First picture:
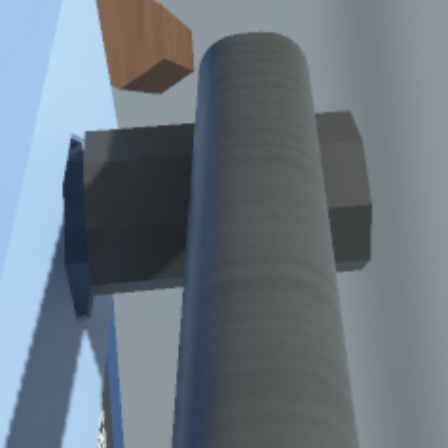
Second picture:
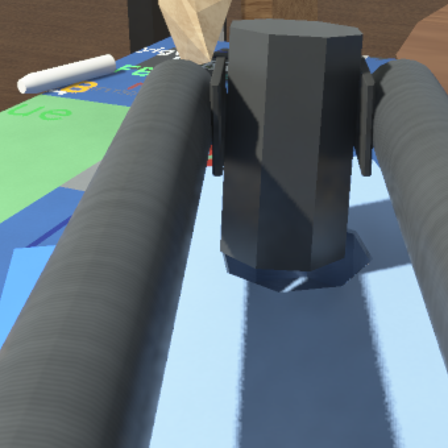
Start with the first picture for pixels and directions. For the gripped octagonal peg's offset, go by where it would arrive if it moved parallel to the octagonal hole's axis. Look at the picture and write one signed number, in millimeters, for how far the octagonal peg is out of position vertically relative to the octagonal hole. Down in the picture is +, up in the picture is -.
-2 mm
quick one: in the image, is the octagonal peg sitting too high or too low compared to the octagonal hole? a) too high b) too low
a
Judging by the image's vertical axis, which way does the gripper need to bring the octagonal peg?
Down
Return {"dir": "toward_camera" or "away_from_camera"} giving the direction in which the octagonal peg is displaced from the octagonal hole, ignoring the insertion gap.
{"dir": "toward_camera"}
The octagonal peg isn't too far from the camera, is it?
No, it isn't.
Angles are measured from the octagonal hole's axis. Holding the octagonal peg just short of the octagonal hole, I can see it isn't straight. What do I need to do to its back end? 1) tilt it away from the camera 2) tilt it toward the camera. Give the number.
2
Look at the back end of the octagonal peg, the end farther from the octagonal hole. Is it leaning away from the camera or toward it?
Away
